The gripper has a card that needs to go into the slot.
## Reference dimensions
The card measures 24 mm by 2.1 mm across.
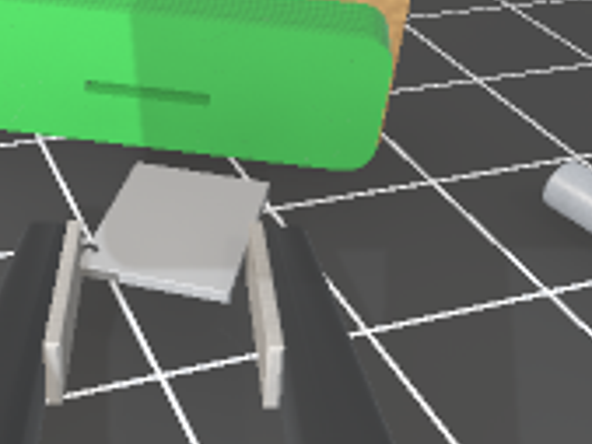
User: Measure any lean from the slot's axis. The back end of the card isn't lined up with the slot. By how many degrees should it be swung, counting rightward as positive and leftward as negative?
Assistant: +8°
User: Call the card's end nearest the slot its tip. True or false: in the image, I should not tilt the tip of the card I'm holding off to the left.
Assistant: False
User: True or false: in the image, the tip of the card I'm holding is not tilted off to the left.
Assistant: True
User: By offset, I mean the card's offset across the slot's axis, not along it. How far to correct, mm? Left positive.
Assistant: 13.6 mm
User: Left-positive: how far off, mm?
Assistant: -13.6 mm
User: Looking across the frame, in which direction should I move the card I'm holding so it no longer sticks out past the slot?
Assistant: To the left.
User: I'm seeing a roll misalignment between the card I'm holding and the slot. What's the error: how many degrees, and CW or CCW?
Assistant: 3° CCW
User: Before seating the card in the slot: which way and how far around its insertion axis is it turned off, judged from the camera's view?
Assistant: counterclockwise 3°
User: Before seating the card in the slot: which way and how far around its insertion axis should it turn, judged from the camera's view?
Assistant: clockwise 3°
